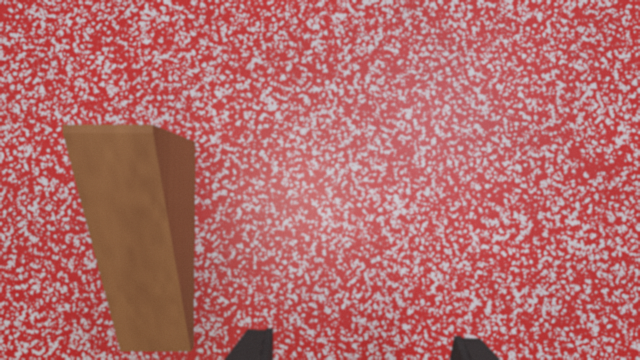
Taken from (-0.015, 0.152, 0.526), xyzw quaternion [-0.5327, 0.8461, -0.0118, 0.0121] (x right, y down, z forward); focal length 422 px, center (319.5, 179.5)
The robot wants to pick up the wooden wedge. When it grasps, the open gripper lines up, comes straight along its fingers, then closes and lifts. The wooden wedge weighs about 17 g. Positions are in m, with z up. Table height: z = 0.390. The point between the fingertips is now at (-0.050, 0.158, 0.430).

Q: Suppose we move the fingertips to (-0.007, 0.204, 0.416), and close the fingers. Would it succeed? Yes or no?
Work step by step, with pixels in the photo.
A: Open fingertips: (51, 251) and (203, 257)
Their height above the table: 0.026 m
Way in: clear.
Between the pads: nothing. They close 0.006 m short of it.
Answer: No
